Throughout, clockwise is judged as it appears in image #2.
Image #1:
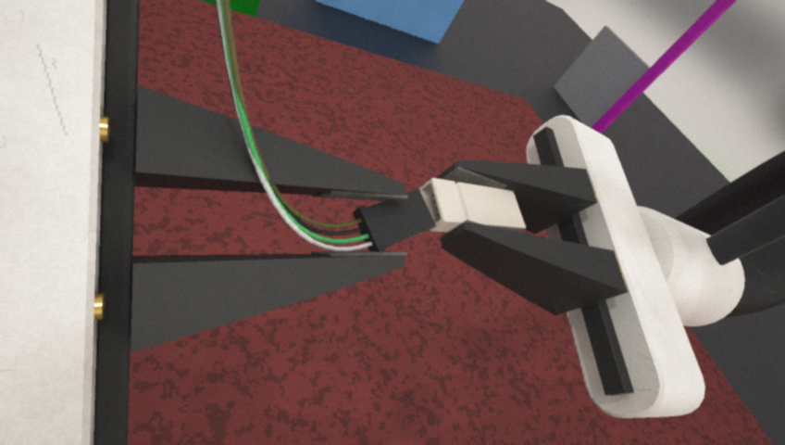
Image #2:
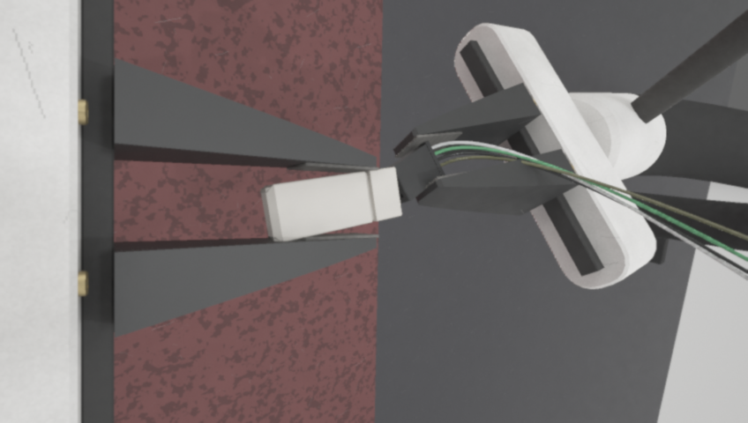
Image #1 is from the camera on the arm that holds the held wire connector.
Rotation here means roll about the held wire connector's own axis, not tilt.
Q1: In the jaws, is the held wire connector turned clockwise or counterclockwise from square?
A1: Clockwise
